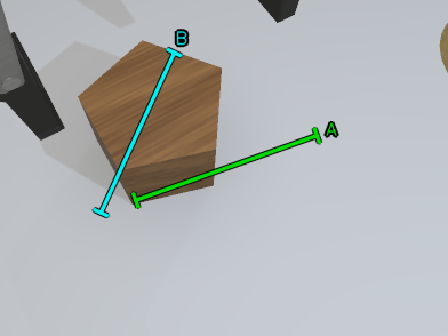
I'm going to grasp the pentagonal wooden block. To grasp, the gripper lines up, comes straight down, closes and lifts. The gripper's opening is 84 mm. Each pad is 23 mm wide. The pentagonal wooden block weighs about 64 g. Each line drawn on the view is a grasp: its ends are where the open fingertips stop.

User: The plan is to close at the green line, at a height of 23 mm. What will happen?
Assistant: A finger hits the pentagonal wooden block on the way in.
